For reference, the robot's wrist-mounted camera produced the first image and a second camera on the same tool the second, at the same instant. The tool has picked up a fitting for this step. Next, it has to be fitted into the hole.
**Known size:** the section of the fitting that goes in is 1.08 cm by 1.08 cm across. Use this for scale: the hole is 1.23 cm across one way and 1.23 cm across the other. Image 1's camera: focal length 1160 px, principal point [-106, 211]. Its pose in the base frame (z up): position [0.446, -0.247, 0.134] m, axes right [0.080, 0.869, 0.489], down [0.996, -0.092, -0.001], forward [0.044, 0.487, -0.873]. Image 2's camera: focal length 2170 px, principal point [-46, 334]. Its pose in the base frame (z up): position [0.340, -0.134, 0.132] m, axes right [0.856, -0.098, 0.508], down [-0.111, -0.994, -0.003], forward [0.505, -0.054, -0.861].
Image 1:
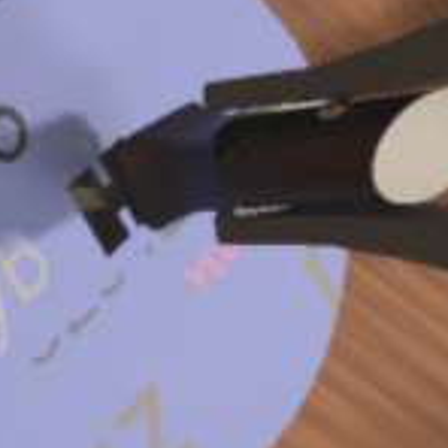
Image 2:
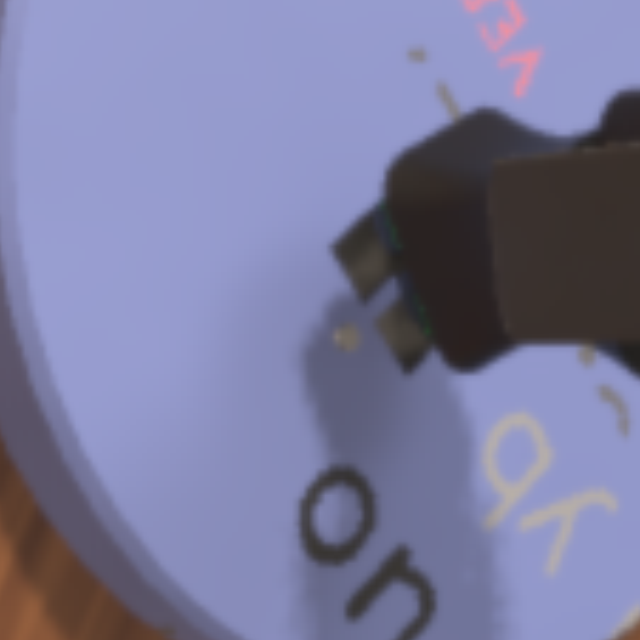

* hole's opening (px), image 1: [114, 197]
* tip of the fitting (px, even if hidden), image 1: [148, 167]
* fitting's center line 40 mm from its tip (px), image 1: [402, 147]
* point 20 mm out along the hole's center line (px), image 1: [219, 195]
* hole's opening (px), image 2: [417, 264]
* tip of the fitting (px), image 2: [426, 242]
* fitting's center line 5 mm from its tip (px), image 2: [475, 240]
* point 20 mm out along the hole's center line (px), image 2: [621, 255]
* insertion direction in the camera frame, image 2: [-0.51, 0.00, 0.86]
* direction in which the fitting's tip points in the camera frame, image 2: [-0.49, -0.01, 0.87]
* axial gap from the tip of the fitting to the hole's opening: 0.005 m
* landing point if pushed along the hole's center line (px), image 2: [376, 245]
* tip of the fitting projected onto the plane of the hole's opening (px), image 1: [122, 169]
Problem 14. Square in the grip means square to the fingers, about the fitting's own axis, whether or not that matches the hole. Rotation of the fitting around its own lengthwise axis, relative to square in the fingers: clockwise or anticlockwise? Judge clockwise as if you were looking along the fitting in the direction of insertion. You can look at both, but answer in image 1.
anticlockwise
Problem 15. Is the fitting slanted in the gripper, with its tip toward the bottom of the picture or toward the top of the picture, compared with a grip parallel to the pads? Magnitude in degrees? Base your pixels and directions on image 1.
down, 1°
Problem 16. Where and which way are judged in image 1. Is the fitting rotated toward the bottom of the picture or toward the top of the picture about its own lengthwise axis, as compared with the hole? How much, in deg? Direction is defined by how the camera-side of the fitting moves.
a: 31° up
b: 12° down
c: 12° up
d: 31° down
c
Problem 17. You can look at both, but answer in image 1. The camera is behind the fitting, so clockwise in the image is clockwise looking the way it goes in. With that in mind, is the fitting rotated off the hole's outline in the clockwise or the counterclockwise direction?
It's rotated off in the clockwise direction.
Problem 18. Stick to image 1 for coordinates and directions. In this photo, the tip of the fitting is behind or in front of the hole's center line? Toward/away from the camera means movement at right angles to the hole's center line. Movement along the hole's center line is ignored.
behind
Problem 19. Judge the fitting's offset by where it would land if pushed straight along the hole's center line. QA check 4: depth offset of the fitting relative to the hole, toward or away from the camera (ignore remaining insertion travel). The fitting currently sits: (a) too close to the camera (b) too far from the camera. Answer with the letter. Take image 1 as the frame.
b
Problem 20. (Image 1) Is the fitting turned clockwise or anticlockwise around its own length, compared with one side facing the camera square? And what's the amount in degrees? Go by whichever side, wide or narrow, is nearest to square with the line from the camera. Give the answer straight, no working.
anticlockwise, 20°
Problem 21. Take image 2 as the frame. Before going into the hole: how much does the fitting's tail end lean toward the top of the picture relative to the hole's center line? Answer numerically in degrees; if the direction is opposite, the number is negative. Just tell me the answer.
-1
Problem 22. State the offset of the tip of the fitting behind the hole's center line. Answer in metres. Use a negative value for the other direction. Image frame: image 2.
-0.004
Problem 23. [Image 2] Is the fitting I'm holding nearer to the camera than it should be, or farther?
It's nearer than it should be.
